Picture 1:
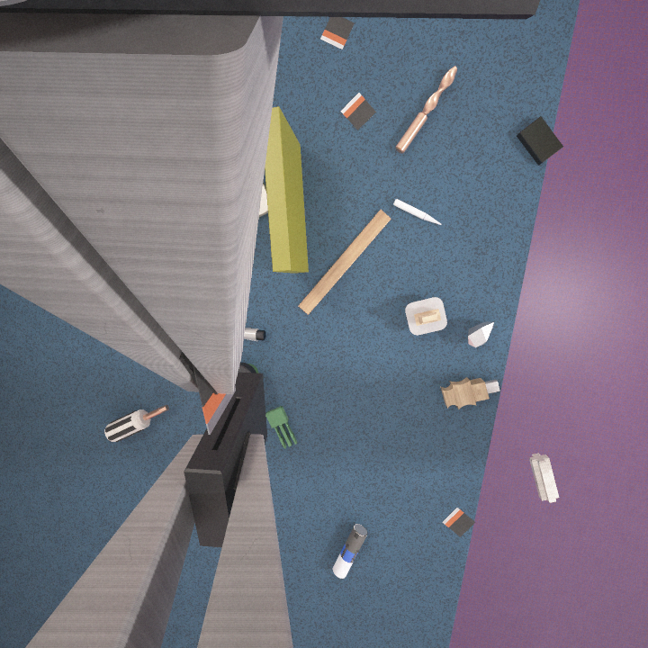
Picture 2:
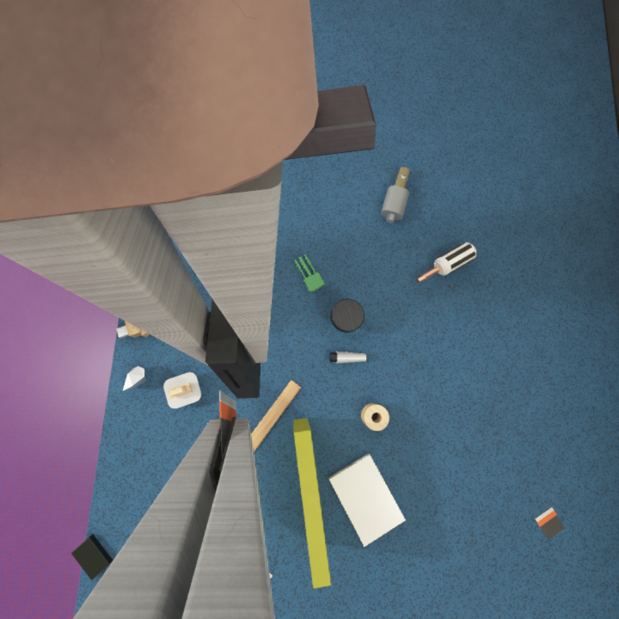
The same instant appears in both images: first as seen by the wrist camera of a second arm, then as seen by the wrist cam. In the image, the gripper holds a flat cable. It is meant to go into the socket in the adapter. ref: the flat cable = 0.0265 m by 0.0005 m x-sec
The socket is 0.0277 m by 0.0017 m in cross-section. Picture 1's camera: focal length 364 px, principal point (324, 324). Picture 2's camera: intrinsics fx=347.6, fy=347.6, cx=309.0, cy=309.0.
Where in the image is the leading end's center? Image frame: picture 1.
(223, 410)
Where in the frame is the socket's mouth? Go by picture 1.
(227, 421)
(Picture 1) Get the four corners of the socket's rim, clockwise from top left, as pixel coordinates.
(236, 397), (240, 397), (217, 449), (212, 449)
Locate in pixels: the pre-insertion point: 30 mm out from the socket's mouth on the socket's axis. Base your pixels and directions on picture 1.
(218, 348)
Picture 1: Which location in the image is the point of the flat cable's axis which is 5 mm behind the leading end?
(220, 397)
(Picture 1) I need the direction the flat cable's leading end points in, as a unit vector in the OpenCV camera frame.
[0.09, 0.93, 0.34]
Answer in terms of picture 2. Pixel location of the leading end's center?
(228, 396)
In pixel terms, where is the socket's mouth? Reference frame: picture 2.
(232, 380)
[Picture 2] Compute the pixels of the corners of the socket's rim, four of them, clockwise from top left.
(222, 370), (227, 370), (241, 388), (237, 389)
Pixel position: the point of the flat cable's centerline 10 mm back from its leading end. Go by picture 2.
(229, 421)
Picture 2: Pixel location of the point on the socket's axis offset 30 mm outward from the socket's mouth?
(227, 454)
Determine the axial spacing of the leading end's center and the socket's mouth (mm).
7.9
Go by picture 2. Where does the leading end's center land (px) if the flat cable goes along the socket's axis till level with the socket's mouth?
(229, 378)
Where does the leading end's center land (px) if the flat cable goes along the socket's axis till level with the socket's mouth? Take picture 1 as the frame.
(226, 428)
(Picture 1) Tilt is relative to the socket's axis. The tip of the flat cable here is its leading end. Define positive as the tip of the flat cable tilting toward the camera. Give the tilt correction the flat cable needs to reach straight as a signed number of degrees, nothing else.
-7
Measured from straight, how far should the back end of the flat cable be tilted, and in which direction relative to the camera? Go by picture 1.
7°, toward the camera
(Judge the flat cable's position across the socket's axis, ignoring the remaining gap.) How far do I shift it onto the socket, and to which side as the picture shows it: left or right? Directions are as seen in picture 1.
0.9 mm to the right
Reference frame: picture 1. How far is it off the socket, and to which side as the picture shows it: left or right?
0.9 mm to the left
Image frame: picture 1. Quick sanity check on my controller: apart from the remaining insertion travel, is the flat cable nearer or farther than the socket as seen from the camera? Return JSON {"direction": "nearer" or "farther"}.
{"direction": "nearer"}
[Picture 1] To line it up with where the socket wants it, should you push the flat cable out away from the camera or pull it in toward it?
Push out
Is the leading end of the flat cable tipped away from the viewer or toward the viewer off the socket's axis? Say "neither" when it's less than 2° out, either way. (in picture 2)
toward
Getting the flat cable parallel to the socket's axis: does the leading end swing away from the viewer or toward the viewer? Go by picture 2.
away
